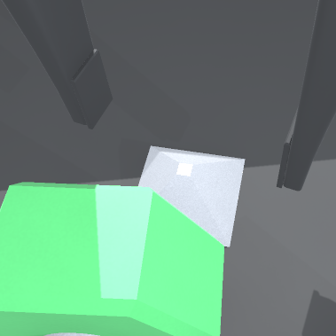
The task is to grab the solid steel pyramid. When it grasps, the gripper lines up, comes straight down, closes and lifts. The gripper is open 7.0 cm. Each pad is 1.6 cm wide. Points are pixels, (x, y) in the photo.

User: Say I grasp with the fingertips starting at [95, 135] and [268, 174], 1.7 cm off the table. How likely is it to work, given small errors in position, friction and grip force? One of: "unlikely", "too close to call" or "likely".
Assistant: unlikely
